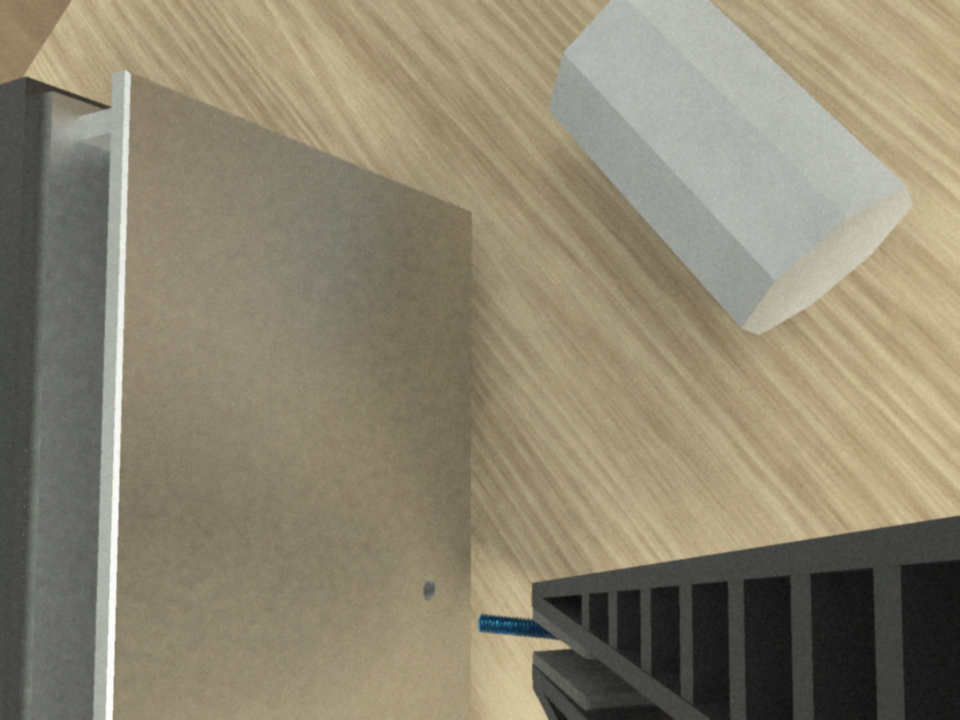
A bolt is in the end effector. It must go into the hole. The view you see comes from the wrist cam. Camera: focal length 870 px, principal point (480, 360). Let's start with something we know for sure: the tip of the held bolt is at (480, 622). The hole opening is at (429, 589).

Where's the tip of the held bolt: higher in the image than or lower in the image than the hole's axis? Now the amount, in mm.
4 mm lower

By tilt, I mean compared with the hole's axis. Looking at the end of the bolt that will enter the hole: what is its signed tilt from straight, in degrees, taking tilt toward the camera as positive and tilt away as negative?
9.7°

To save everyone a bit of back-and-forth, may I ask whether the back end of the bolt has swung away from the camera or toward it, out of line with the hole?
Away

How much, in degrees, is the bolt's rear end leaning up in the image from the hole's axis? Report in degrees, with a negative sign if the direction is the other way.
+1.6
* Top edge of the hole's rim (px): (430, 579)
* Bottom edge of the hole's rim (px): (427, 600)
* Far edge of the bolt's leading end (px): (483, 623)
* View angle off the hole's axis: 57.7°
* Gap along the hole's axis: 10 mm
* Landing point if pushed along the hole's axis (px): (427, 615)
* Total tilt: 9.8°
